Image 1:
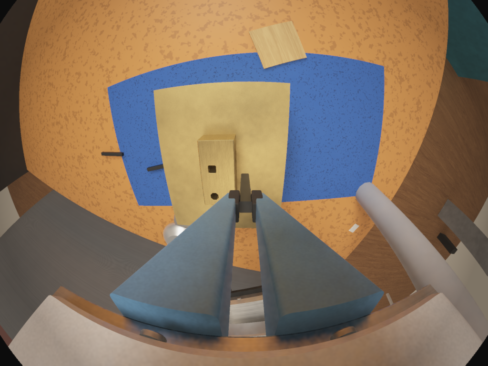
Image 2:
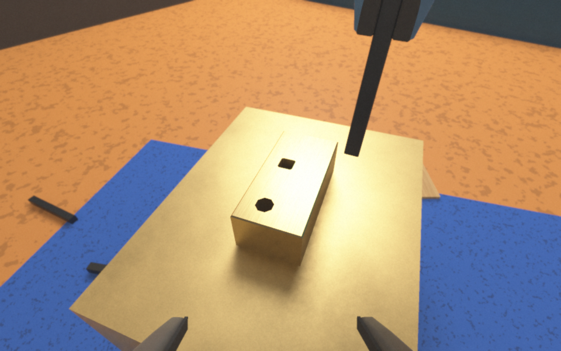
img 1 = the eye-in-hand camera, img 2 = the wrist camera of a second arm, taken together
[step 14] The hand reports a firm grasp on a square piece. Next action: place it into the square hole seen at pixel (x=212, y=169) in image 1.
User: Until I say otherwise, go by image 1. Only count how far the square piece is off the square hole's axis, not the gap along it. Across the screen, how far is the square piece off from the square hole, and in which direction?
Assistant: 32 mm to the right
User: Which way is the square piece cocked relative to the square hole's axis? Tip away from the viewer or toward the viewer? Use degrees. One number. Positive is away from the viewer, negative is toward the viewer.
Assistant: 11
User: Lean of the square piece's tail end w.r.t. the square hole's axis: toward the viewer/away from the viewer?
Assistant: toward
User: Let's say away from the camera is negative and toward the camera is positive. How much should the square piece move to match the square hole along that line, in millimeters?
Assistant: -10 mm
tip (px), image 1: [245, 177]
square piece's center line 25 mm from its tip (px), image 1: [245, 185]
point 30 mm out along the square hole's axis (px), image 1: [205, 183]
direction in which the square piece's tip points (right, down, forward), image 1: [0.00, -0.27, 0.96]
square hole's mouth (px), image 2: [286, 163]
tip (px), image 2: [351, 152]
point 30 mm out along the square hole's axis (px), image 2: [287, 117]
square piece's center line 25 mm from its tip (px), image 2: [365, 102]
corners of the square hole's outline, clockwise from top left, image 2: [282, 157], [295, 160], [291, 170], [277, 166]
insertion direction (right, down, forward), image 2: [0.01, 0.72, 0.69]
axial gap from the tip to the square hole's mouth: 18 mm
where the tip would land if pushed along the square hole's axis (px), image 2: [346, 178]
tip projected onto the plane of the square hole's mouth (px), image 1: [245, 169]
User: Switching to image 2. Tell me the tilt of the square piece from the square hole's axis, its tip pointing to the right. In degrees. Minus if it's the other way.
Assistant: -4
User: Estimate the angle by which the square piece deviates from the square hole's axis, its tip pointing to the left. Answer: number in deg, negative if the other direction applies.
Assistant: 4
